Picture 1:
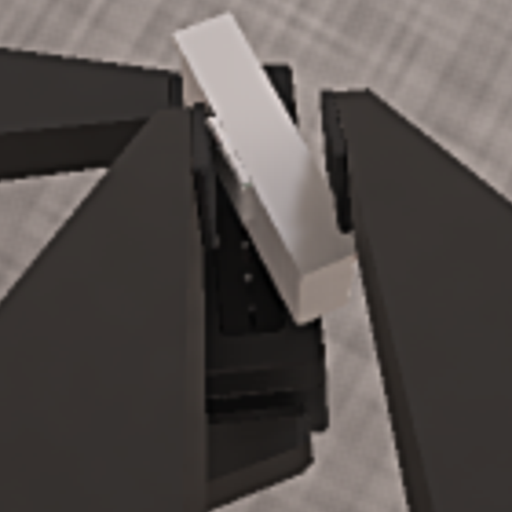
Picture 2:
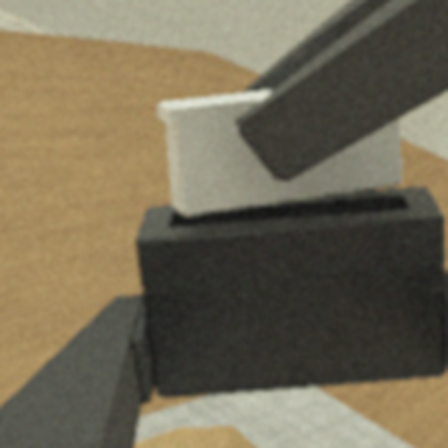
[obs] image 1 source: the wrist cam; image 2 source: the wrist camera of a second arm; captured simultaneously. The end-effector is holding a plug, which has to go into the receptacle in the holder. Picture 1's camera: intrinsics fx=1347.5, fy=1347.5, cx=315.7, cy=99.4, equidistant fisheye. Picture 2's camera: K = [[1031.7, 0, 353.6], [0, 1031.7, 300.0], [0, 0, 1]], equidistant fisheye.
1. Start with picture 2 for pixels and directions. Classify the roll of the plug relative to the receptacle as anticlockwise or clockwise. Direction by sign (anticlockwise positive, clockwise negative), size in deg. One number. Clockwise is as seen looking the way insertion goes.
+20

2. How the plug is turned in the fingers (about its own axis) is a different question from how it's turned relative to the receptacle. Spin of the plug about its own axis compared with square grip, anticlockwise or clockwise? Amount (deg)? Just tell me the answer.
20 degrees anticlockwise

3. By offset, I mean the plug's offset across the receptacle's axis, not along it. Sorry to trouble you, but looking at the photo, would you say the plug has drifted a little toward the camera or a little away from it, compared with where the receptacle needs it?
away

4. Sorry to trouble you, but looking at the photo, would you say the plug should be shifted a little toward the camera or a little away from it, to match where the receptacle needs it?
toward

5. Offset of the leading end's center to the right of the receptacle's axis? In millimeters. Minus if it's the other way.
0

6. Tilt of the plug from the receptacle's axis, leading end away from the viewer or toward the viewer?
toward

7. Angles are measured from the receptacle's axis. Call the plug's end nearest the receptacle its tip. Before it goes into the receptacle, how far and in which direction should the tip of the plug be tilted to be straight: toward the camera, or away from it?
4° away from the camera
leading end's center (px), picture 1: (263, 201)
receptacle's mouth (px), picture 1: (241, 207)
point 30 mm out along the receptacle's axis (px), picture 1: (219, 59)
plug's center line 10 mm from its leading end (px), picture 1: (263, 157)
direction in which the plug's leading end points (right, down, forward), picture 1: [-0.04, 0.55, 0.83]
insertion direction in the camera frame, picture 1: [0.03, 0.56, 0.83]
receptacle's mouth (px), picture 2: (288, 210)
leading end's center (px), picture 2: (289, 195)
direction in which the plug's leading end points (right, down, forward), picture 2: [0.04, 0.95, 0.32]
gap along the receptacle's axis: 1 mm
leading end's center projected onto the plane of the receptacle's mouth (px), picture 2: (290, 204)
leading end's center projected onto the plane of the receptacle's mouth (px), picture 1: (264, 207)
